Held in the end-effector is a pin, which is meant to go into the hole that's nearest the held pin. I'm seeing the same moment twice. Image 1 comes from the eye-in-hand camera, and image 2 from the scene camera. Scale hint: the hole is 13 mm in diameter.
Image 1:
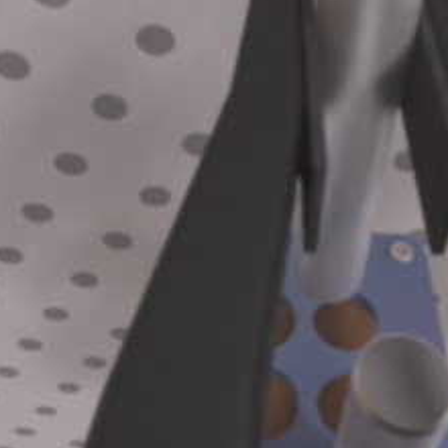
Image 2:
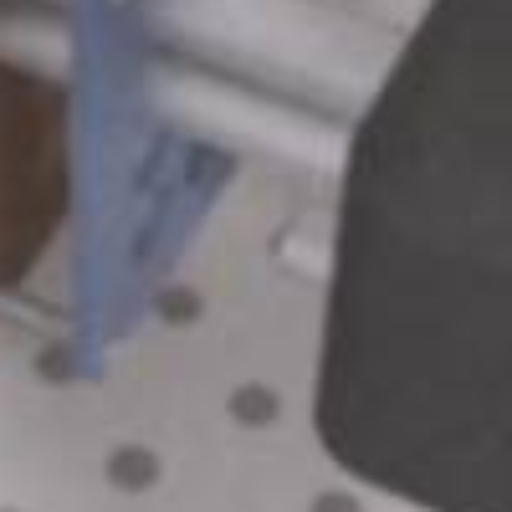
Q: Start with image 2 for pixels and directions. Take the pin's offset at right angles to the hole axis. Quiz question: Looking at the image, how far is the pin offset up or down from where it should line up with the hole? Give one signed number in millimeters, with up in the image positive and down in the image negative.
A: +5.3 mm
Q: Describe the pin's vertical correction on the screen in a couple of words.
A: Move it down
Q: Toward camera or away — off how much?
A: 1.7 mm away from the camera.
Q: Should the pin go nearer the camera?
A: Yes
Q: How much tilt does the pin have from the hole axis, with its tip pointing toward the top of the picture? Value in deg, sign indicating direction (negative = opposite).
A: 0
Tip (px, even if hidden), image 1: [326, 272]
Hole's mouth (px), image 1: [345, 319]
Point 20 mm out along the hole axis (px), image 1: [356, 261]
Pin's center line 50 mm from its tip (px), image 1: [359, 54]
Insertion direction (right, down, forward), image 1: [-0.03, 0.76, 0.65]
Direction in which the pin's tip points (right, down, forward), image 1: [-0.03, 0.76, 0.65]
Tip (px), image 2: [289, 237]
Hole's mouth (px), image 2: [153, 221]
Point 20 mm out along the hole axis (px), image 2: [280, 274]
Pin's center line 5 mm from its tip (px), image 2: [322, 250]
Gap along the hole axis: 18.8 mm
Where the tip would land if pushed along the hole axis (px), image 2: [170, 188]
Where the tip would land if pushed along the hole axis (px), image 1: [318, 326]
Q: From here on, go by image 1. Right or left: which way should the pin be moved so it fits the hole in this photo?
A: right
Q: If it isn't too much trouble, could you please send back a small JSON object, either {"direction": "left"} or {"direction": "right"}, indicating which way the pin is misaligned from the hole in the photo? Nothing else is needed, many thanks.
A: {"direction": "left"}
